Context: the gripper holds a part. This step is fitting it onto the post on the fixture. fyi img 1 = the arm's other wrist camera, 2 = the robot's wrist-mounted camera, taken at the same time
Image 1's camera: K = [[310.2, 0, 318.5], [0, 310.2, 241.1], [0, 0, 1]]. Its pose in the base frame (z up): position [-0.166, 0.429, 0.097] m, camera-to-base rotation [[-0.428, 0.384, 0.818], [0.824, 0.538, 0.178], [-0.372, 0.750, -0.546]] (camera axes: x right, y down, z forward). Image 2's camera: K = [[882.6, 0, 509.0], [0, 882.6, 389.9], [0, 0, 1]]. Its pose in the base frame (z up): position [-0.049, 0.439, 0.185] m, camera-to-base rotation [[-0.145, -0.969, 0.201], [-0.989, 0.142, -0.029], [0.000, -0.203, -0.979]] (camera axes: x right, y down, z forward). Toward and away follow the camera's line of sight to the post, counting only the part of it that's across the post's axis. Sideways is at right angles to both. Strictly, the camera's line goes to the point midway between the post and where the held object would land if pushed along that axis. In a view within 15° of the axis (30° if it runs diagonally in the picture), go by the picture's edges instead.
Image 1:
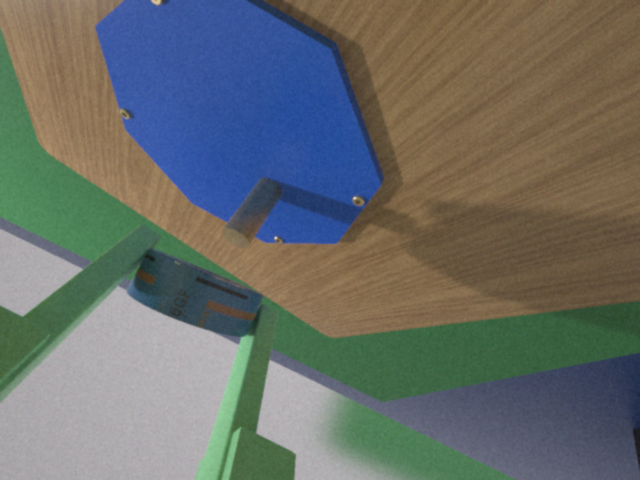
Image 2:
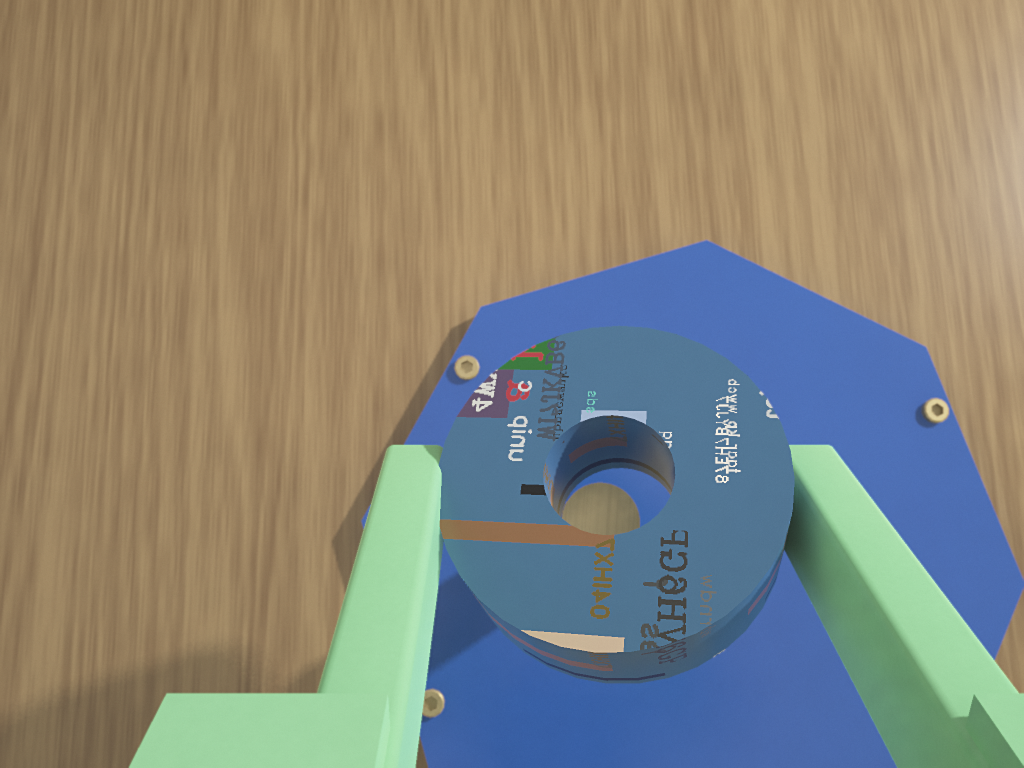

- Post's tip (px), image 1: (235, 238)
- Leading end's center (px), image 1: (209, 272)
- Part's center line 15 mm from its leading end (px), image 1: (192, 308)
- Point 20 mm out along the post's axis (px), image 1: (208, 276)
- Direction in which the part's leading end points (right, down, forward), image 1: [0.38, -0.90, 0.20]
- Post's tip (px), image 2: (601, 521)
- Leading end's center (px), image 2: (618, 521)
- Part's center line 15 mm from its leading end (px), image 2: (609, 477)
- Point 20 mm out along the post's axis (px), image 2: (615, 513)
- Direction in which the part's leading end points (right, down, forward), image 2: [0.19, 0.51, 0.84]
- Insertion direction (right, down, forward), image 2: [0.00, 0.20, 0.98]
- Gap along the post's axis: 18.8 mm
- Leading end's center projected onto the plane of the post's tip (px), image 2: (604, 527)
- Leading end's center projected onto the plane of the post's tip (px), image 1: (235, 236)

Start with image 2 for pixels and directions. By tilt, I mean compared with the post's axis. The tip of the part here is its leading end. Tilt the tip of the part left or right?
Left

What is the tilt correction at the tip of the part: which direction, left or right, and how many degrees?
Left, 11°

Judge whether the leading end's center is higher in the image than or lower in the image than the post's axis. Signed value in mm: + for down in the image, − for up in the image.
1.0

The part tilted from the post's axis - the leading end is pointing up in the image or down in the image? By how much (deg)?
Down, 19 degrees
